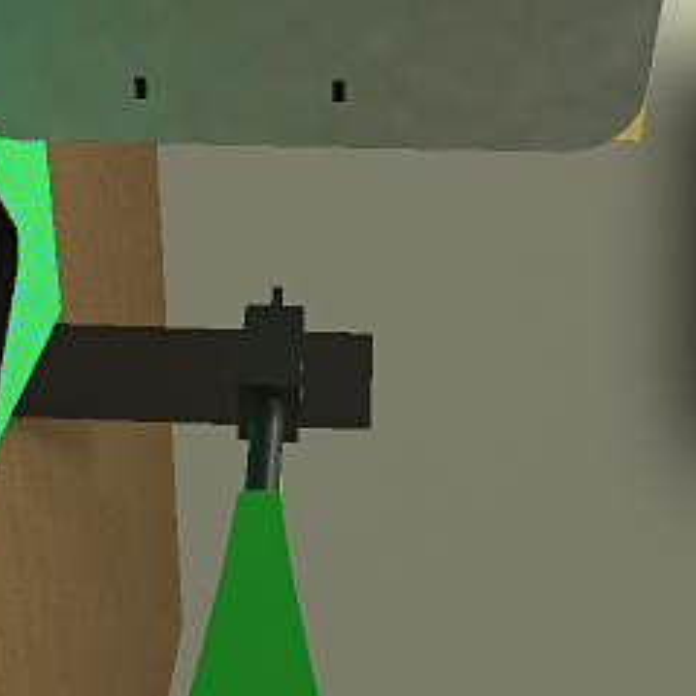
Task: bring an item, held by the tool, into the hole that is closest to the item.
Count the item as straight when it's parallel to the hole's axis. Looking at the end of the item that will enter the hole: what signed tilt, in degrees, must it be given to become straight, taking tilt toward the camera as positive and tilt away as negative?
-2.4°

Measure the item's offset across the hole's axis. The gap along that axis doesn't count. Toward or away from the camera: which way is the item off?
Away from the camera

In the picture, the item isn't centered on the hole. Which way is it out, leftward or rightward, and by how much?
Leftward, 6.6 mm

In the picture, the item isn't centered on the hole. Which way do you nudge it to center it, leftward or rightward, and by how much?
Rightward, 6.6 mm
